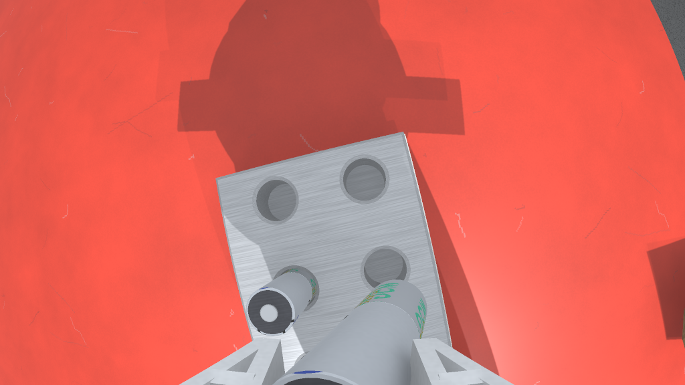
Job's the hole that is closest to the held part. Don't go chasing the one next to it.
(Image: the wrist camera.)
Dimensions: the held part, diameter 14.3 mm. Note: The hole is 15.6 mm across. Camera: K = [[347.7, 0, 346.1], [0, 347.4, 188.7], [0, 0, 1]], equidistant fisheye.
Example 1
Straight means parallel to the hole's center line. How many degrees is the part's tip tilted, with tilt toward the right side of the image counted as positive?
12°
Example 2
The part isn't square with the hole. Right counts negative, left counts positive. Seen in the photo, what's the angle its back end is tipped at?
12°
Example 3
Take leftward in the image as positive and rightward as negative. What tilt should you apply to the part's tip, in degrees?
12°
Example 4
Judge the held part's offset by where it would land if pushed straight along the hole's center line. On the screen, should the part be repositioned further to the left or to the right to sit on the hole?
It should be repositioned further to the left.
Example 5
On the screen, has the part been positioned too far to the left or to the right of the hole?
It has been positioned too far to the right.
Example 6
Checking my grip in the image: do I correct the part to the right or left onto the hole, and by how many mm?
Left, 1 mm
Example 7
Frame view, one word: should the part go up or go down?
up
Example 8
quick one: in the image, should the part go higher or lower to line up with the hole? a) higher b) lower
a
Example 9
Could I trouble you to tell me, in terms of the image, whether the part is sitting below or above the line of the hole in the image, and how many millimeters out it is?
Below, 2 mm
